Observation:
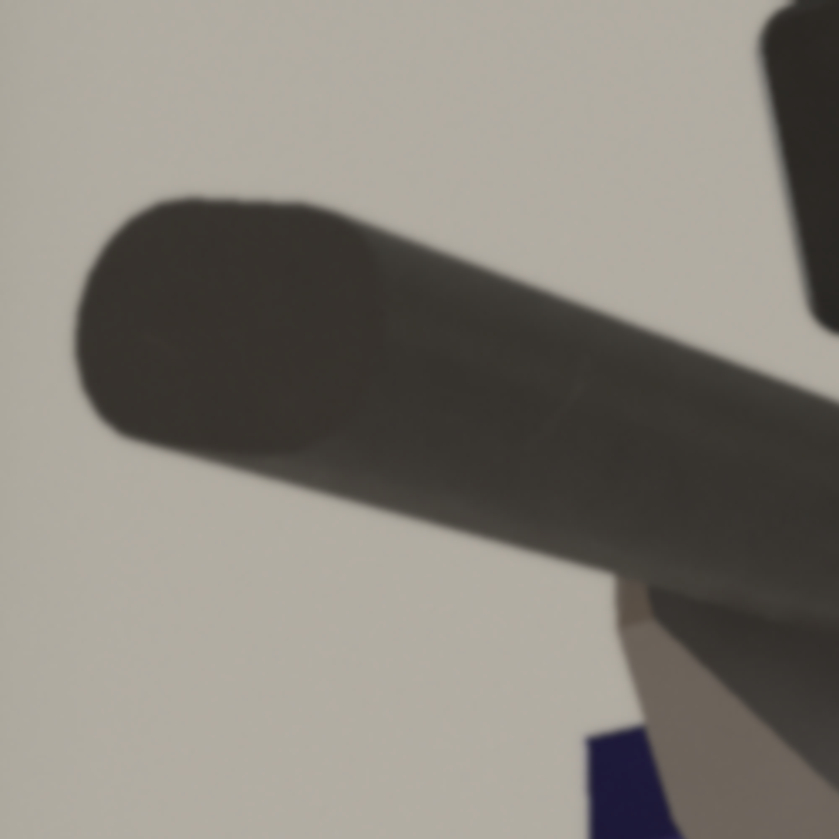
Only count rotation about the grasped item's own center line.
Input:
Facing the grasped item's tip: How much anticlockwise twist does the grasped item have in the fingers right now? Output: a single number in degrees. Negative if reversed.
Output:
-17.8
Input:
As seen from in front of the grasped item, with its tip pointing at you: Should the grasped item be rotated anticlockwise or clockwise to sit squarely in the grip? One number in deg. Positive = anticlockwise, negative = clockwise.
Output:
+17.8
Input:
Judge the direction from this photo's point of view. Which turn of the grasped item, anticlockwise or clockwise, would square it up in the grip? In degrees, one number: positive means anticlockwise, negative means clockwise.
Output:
+17.8
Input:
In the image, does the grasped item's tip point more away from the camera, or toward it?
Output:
toward
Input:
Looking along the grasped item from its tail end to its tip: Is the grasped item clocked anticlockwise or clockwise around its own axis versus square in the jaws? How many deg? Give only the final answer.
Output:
anticlockwise, 17.8°
